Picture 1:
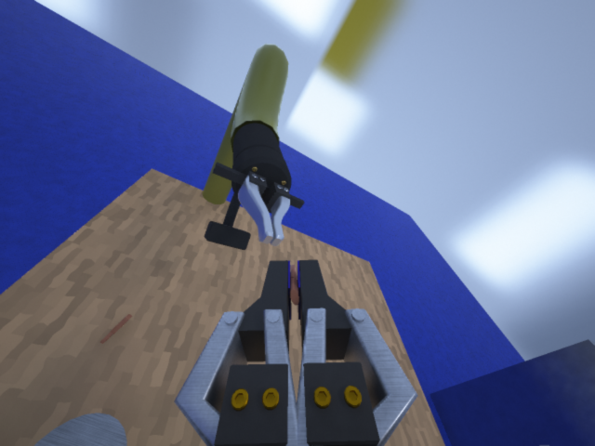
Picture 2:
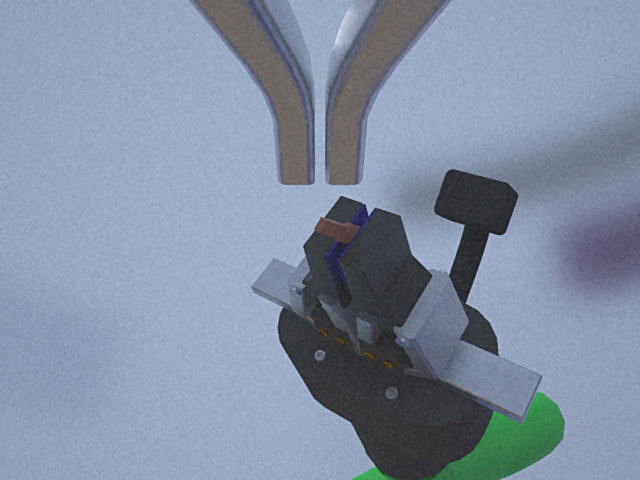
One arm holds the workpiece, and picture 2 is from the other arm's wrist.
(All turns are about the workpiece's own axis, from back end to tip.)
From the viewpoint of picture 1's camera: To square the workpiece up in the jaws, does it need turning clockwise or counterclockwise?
clockwise
